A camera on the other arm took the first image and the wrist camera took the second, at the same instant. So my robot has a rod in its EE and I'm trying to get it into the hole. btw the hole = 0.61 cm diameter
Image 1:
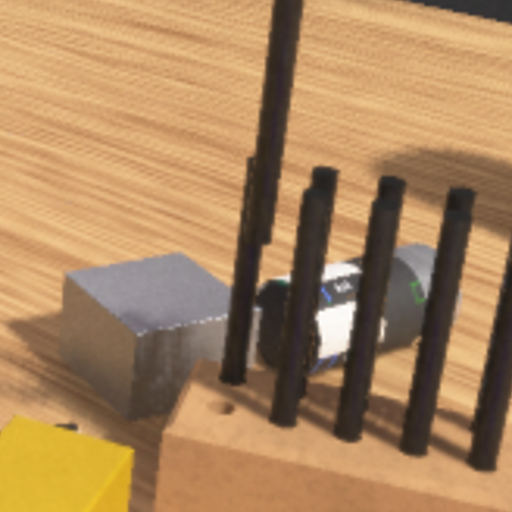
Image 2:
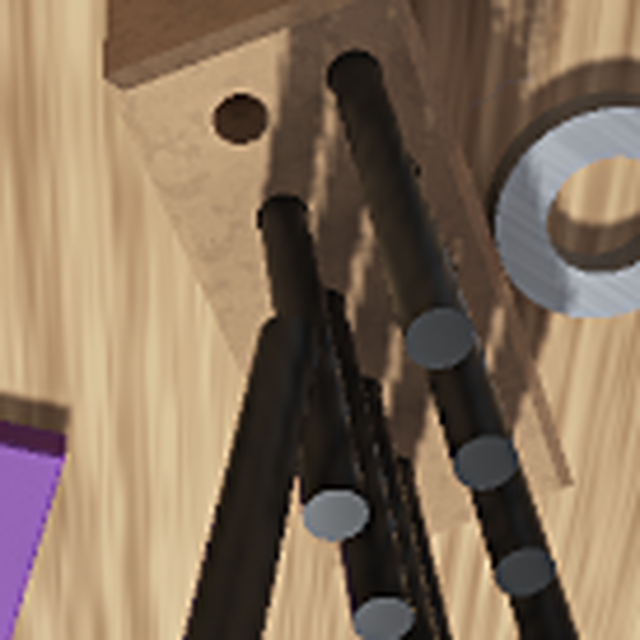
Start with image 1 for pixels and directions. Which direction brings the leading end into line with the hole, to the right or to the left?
Left

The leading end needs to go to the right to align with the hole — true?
No

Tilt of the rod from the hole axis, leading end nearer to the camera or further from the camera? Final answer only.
Further

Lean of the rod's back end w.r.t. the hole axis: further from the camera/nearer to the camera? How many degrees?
14° nearer

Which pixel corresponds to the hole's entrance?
(220, 407)

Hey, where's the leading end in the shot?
(258, 238)

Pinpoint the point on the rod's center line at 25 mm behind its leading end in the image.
(271, 136)

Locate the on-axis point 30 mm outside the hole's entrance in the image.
(236, 281)

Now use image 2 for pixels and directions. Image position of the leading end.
(289, 340)

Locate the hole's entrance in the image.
(240, 119)

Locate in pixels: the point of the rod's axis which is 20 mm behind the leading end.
(253, 506)

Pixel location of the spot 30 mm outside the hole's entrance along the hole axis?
(260, 256)

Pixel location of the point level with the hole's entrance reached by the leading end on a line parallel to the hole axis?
(256, 140)

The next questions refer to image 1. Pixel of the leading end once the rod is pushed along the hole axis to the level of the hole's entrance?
(235, 408)

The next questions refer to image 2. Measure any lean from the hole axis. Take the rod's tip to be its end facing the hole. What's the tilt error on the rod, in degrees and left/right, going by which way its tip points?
13° right

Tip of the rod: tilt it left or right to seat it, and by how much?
Left by 13°
